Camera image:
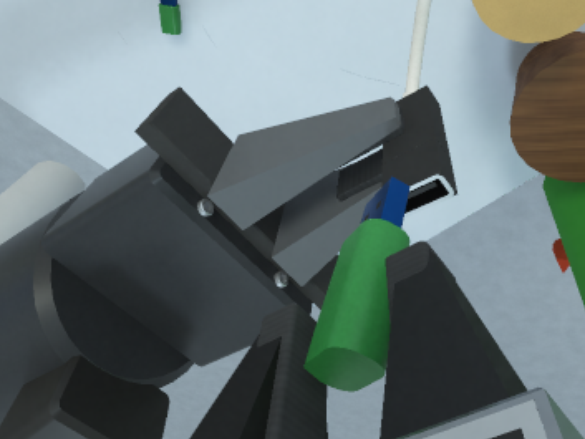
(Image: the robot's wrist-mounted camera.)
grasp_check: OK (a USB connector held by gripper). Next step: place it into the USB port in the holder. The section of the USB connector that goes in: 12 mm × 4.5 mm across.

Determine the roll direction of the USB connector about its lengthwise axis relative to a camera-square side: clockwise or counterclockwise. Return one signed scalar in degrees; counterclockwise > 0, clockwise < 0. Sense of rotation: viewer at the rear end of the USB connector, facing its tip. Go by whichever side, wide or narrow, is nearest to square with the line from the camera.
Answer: -20
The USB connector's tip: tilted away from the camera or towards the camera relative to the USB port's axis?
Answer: Towards
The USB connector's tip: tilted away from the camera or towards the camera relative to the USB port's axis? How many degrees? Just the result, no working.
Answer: Towards, 7°
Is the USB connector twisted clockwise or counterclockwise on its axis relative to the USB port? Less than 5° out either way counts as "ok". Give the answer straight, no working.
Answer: Counterclockwise
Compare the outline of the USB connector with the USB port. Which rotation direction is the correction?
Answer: Clockwise
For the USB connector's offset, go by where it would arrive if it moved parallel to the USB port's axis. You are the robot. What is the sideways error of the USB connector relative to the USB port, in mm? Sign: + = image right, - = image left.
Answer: -7.0 mm
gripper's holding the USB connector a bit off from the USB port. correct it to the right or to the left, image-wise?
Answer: to the right
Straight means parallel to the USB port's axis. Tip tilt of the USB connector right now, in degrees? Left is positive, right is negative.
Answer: -11°
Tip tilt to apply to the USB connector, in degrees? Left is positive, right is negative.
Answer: +11°
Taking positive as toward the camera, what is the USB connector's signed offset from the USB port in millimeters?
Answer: +4.9 mm
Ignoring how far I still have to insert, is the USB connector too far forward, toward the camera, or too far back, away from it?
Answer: It's too far forward.
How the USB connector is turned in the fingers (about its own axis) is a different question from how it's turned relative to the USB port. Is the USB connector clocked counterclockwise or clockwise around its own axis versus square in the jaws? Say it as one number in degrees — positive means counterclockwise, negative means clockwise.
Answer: 28
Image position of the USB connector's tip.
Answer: (387, 195)
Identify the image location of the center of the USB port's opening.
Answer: (419, 197)
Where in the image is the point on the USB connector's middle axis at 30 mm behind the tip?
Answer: (351, 335)
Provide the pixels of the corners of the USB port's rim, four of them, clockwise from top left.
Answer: (389, 200), (438, 177), (450, 193), (401, 215)
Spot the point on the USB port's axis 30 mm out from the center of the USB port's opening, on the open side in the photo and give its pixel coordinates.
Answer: (429, 317)
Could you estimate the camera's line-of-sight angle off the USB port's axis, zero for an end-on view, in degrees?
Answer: 41°
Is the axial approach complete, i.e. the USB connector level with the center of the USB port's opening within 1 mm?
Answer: No
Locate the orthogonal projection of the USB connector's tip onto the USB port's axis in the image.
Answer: (420, 212)
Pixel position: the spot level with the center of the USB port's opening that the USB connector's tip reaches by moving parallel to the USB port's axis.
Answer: (387, 180)
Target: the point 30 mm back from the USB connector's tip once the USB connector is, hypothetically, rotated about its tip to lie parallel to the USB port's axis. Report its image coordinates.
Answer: (386, 326)
